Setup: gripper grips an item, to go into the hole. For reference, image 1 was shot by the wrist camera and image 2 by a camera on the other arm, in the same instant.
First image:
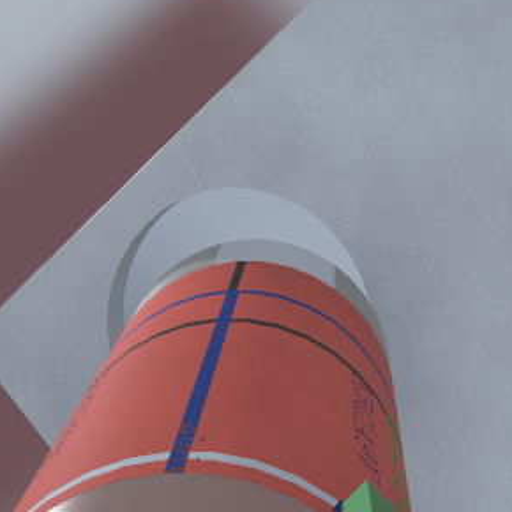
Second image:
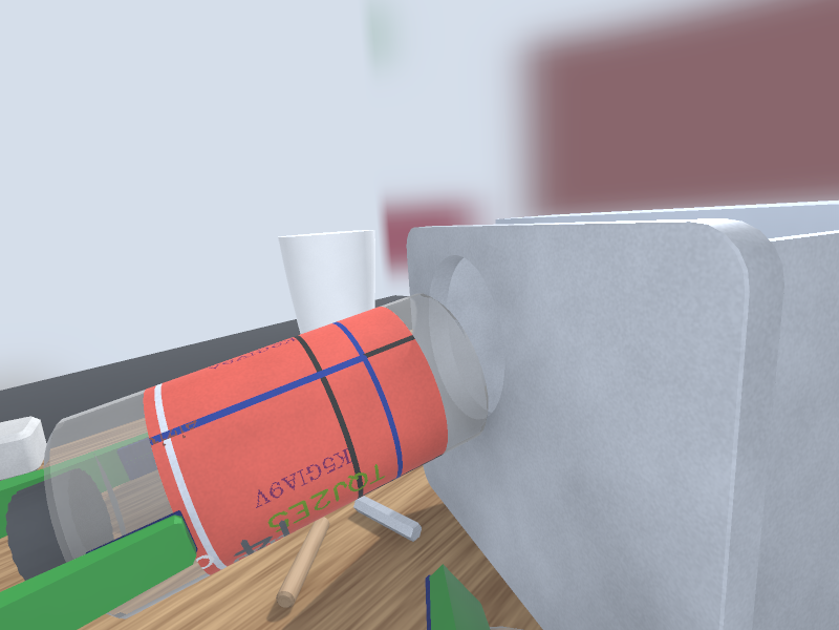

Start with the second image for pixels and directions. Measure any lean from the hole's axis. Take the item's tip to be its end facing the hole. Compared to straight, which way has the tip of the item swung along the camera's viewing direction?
Away from the camera

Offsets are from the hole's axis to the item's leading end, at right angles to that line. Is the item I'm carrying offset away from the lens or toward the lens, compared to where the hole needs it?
It's offset away from the lens.

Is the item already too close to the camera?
No

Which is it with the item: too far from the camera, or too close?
Too far from the camera, 2.1 mm.

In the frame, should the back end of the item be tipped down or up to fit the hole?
up

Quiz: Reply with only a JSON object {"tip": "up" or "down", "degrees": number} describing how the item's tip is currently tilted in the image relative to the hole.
{"tip": "up", "degrees": 11}

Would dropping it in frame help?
No

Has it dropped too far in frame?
Yes

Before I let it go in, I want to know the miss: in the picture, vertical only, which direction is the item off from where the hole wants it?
Down
